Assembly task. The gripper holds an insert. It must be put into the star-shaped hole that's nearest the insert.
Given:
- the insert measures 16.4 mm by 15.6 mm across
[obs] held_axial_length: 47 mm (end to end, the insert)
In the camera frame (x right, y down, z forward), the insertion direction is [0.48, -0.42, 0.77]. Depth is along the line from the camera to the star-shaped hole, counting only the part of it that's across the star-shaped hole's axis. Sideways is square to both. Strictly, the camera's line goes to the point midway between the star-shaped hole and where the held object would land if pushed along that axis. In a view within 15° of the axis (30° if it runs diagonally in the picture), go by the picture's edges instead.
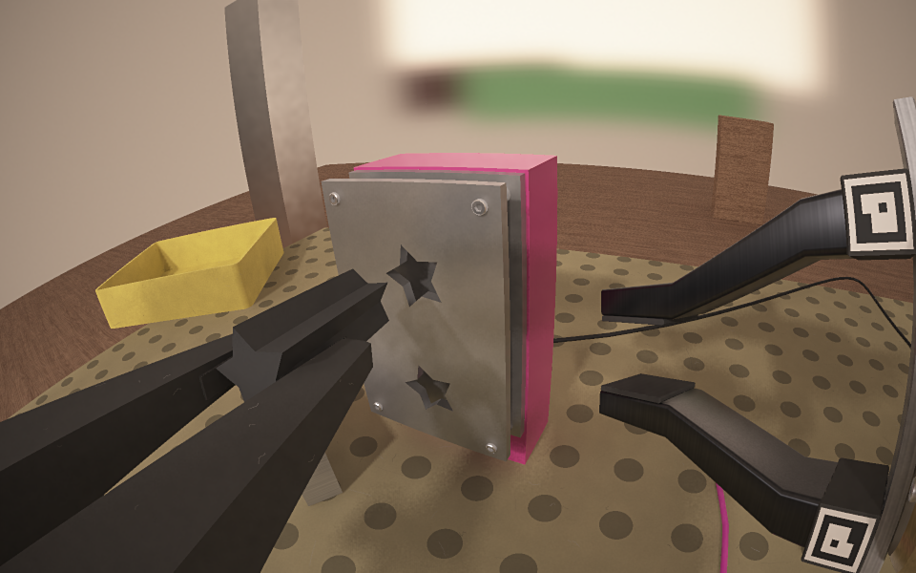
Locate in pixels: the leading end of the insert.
(363, 299)
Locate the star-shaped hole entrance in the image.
(414, 278)
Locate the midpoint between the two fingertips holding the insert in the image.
(313, 341)
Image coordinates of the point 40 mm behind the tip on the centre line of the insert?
(276, 359)
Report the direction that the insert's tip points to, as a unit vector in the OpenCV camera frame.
[0.18, -0.24, 0.95]
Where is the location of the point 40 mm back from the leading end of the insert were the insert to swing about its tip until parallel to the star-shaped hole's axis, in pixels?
(242, 385)
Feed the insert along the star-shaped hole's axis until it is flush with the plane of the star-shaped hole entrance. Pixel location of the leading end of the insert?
(407, 270)
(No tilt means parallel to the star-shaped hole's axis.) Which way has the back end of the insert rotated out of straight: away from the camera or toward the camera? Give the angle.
Toward the camera, 23°
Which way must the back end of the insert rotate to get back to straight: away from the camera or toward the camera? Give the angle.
Away from the camera, 23°
